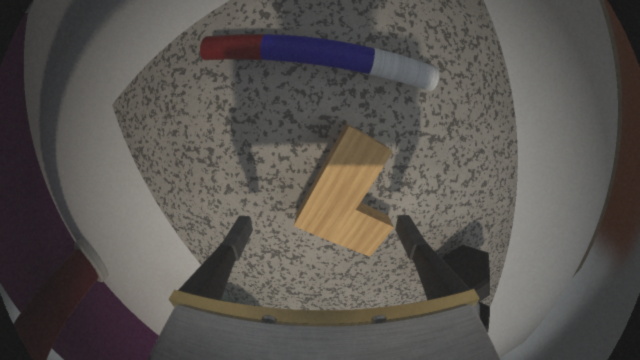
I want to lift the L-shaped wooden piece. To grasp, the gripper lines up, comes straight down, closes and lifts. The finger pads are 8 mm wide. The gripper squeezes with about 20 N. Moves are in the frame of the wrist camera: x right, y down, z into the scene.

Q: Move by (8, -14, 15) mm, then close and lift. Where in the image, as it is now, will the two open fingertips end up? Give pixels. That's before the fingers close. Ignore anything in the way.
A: (269, 199) and (400, 198)

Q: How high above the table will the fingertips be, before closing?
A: 7 mm

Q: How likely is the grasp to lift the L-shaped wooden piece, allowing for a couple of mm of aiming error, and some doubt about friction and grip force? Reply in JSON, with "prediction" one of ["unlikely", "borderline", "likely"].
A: {"prediction": "likely"}
